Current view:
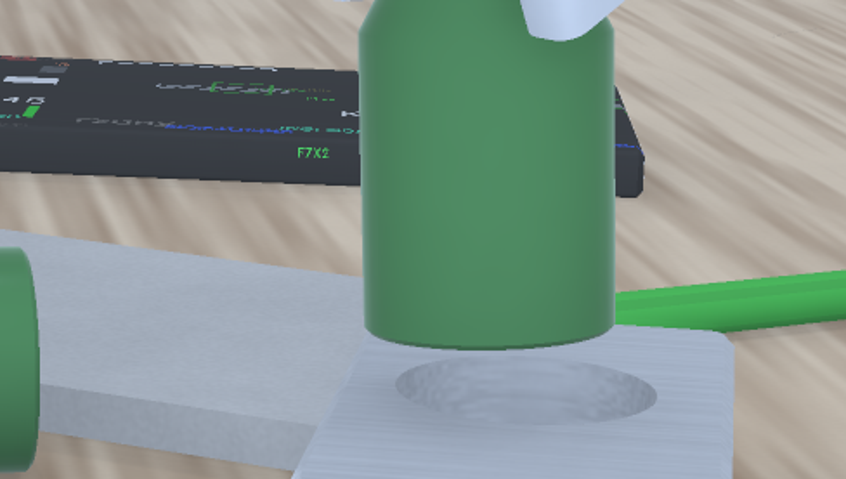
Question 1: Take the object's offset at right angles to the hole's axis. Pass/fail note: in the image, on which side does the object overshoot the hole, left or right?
Left
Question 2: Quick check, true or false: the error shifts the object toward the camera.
True
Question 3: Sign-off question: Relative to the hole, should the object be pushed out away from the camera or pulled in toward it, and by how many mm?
Out away from the camera, 4.6 mm
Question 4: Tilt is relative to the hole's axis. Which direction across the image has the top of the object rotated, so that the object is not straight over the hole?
Left
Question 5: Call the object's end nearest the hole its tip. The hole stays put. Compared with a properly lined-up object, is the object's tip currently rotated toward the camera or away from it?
The tip is rotated 3° toward the camera.
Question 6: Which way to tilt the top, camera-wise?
Toward the camera.
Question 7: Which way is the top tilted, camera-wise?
Away from the camera.
